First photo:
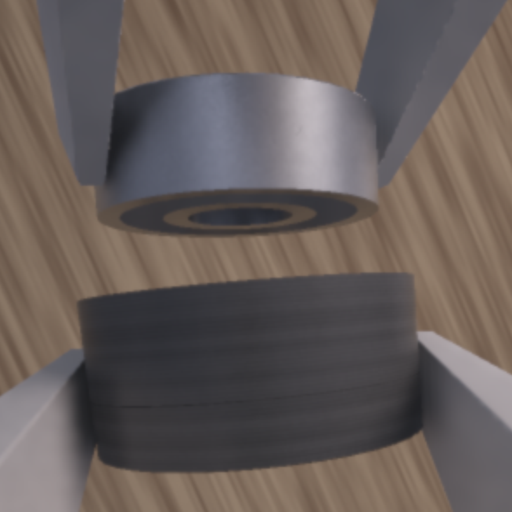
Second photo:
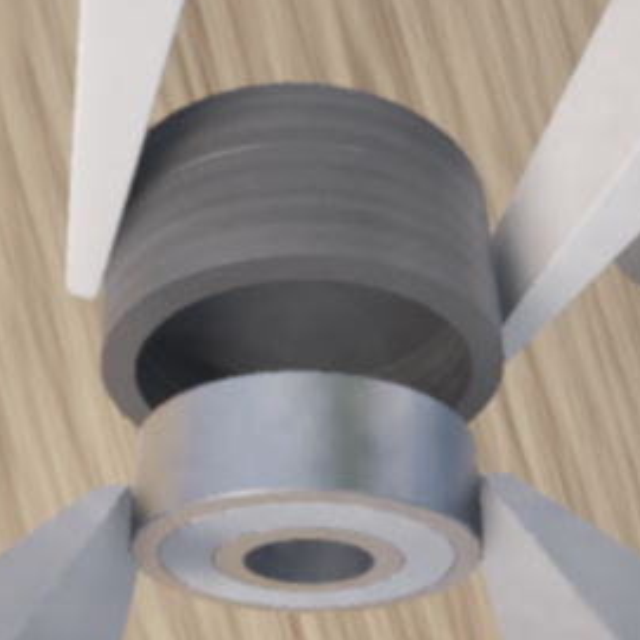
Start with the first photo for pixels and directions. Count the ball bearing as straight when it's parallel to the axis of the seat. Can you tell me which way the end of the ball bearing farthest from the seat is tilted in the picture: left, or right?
Right
